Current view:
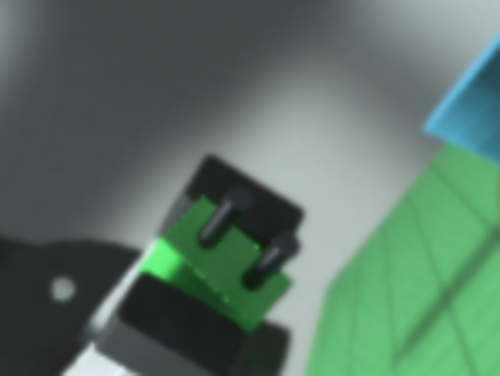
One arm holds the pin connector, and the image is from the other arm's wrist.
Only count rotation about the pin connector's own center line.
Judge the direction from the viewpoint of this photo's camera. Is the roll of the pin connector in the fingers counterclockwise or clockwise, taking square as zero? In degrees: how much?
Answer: clockwise, 14.3°
